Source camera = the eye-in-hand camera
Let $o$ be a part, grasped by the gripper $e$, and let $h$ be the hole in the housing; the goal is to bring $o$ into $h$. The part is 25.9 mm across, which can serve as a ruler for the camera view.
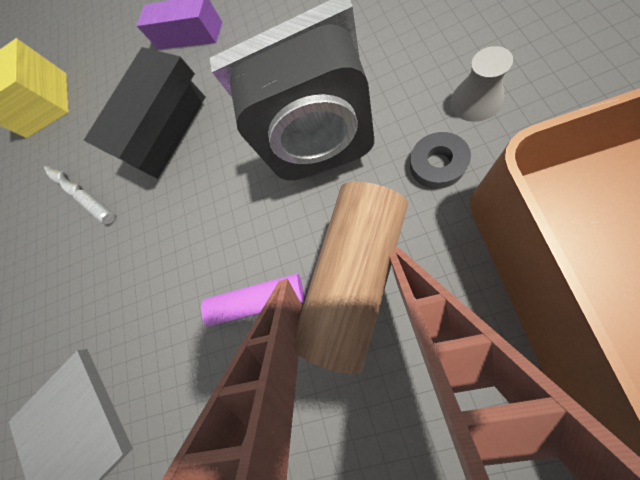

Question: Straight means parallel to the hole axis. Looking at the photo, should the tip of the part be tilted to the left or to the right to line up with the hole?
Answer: To the left.
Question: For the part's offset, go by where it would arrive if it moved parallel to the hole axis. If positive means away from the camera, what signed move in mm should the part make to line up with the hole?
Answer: -8 mm
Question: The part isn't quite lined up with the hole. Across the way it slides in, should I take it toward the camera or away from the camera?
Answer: toward
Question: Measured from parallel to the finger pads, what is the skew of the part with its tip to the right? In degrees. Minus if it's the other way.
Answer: 32
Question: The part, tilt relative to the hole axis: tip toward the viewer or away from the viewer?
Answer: Toward
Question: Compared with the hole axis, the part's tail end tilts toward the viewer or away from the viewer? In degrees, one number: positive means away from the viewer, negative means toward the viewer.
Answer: 3
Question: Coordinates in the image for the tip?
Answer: [373, 197]
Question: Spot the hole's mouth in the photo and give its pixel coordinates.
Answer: [314, 137]
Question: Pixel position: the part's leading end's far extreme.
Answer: [374, 207]
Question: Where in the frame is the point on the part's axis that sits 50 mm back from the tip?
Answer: [334, 327]
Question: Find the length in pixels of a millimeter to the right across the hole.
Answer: 2.6
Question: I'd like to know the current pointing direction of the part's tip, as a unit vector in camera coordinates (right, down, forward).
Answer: [0.30, -0.95, 0.12]
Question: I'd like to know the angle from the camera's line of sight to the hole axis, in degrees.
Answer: 52 degrees
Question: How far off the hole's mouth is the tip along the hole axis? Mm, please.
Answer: 28 mm
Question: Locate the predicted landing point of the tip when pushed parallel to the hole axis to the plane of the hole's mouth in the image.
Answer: [354, 137]
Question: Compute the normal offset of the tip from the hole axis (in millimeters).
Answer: 17 mm
